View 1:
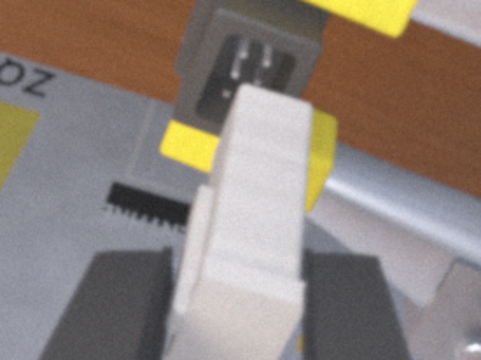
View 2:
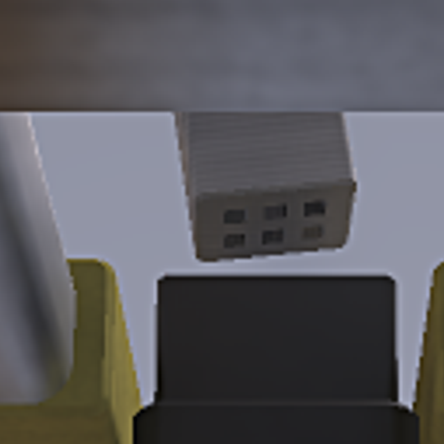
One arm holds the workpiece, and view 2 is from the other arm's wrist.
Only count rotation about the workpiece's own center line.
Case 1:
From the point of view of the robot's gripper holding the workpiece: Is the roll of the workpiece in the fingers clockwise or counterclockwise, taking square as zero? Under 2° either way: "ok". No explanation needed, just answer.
clockwise

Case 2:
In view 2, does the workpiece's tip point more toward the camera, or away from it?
toward

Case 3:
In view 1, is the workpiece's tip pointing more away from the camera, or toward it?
away
